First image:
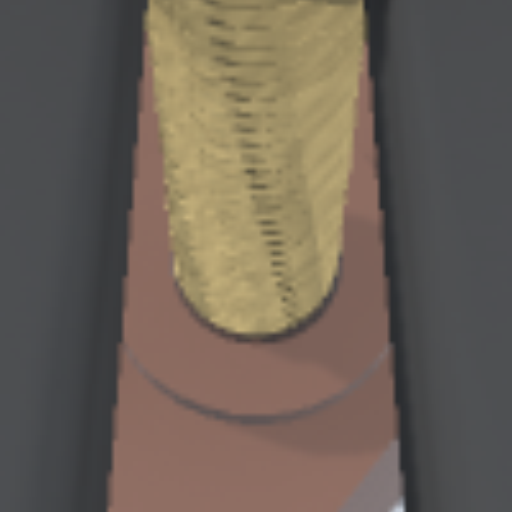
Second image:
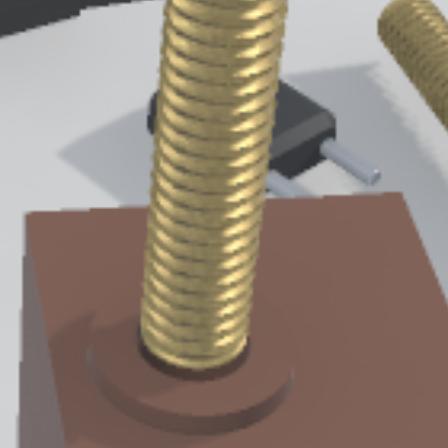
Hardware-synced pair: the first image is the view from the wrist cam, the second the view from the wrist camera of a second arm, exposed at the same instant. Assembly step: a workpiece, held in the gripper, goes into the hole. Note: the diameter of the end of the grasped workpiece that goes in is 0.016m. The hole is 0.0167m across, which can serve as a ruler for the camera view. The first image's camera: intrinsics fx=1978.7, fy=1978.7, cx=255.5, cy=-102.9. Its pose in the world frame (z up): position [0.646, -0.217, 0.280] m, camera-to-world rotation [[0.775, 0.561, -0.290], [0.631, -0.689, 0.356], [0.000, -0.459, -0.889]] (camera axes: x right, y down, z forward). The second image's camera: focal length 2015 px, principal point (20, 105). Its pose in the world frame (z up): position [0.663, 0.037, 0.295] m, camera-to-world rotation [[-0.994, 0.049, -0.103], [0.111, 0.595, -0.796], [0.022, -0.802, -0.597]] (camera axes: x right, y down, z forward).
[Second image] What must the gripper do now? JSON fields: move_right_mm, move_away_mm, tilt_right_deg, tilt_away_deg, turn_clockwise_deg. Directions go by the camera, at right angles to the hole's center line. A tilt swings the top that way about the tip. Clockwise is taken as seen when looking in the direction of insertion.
{"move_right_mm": 0.1, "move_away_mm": -0.2, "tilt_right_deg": 0, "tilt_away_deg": 0, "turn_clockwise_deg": 0}
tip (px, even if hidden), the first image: (255, 258)
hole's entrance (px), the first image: (257, 259)
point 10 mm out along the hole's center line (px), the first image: (257, 227)
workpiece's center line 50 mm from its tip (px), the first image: (256, 59)
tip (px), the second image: (193, 334)
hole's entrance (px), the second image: (193, 341)
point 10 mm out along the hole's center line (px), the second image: (198, 289)
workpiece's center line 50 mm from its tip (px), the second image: (221, 52)
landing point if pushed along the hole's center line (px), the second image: (192, 339)
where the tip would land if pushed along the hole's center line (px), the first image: (255, 261)
